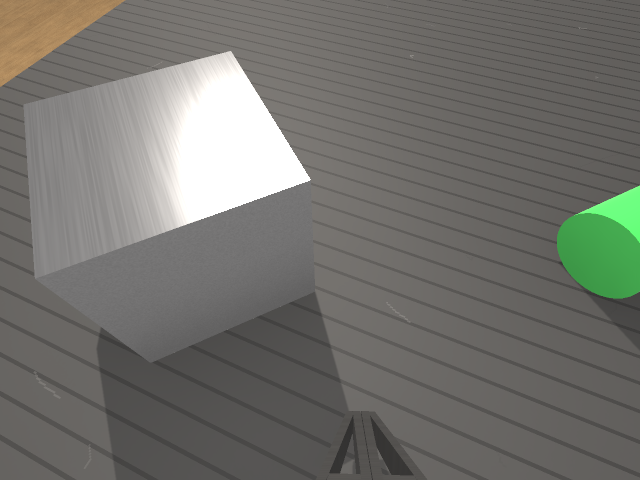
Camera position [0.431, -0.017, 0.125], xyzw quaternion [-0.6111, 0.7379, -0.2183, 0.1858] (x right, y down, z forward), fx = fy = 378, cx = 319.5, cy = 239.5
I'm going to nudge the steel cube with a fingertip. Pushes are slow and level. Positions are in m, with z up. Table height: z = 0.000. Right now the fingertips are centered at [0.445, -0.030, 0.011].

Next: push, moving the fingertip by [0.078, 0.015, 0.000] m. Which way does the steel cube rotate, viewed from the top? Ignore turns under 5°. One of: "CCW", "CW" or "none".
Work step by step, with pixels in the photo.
The push goes from [360, 419] to [273, 208].
In the photo, it goes mostly up.
The center of mass is at [189, 211]. Projected to the push's height, it's at [205, 243].
The push's line passes right of the center of mass.
Pushing up, right of the center of mass, turns it counterclockwise.
Answer: CCW

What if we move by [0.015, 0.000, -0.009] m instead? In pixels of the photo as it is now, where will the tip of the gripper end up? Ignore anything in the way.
[347, 374]

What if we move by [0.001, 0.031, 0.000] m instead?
[249, 440]

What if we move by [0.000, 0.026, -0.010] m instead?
[271, 442]

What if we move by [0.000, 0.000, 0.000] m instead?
[360, 418]

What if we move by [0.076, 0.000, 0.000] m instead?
[312, 207]

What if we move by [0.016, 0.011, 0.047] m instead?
[306, 304]
